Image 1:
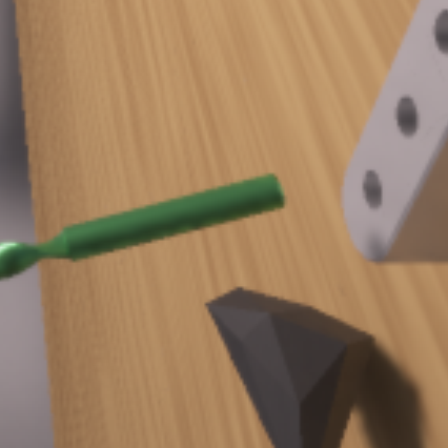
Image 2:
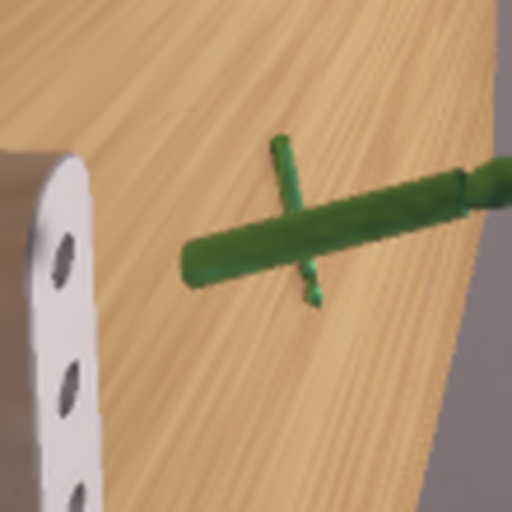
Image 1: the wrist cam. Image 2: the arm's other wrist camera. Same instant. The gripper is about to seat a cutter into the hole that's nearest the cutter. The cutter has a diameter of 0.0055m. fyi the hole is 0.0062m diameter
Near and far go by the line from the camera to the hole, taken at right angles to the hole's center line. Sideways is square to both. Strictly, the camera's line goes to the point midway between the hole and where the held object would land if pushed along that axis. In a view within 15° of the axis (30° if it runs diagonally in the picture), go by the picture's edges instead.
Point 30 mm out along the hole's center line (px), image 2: [320, 269]
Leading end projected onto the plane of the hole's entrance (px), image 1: [372, 191]

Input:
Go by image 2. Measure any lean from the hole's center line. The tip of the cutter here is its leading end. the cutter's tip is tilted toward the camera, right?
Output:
no
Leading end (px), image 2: [188, 265]
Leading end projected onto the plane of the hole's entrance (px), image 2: [63, 261]
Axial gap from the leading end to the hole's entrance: 15 mm
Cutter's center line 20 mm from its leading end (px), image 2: [346, 223]
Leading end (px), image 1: [280, 189]
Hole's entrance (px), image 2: [63, 261]
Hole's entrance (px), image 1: [372, 190]
